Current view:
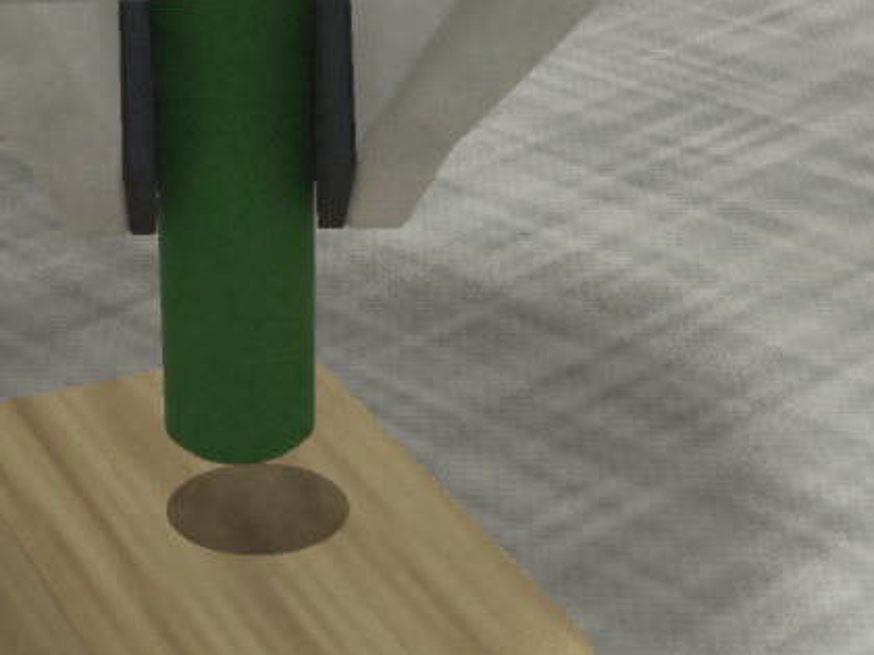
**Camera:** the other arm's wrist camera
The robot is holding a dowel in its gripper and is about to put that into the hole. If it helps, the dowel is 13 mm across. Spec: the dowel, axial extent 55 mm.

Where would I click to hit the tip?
(240, 435)

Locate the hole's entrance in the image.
(257, 507)

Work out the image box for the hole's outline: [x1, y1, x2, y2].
[166, 463, 349, 555]

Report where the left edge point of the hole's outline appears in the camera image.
(166, 509)

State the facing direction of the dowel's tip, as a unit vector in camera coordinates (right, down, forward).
[0.04, 0.85, 0.52]

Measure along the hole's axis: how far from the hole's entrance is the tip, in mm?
10 mm

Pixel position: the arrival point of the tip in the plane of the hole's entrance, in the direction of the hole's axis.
(242, 537)

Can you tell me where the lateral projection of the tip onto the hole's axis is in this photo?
(256, 407)

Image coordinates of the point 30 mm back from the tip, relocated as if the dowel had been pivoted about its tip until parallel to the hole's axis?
(234, 109)

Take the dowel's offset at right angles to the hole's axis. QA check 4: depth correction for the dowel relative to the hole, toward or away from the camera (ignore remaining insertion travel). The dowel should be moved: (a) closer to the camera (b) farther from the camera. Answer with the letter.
b

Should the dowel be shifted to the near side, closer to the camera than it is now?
No
